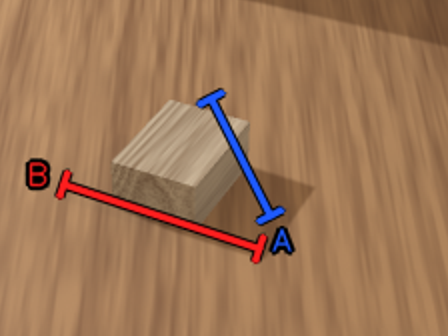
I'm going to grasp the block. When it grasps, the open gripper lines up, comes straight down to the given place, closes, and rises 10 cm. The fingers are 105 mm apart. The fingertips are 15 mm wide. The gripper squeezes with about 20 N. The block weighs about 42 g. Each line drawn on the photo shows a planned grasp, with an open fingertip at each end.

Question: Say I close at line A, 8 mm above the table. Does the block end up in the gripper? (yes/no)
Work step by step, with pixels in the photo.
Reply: Open fingertips: (211, 98) and (270, 215)
Way in: clear.
The fingers overlap it by 18 mm from their tips.
They meet a corner or a slope.
That's too steep for friction to hold.
Answer: no
